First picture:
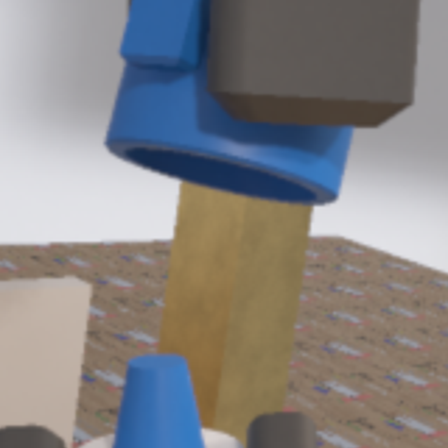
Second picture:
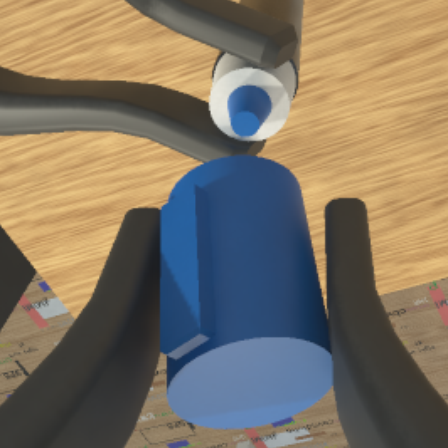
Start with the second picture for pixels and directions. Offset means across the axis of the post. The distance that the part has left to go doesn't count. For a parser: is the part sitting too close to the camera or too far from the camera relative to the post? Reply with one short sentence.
It is too far from the camera.
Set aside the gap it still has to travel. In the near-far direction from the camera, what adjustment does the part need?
Move it nearer the camera.
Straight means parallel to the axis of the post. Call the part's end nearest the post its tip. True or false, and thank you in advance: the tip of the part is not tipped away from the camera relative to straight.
True
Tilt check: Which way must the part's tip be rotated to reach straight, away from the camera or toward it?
The tip must be rotated 14.8° away from the camera.
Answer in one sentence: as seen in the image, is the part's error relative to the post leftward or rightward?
Its error is rightward.
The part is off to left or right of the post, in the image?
Right
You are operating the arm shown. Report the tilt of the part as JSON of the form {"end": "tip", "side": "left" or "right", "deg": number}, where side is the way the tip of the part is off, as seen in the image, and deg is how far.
{"end": "tip", "side": "left", "deg": 13.0}
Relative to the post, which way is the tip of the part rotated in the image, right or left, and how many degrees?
Left, 13.0 degrees
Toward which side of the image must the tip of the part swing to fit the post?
Right
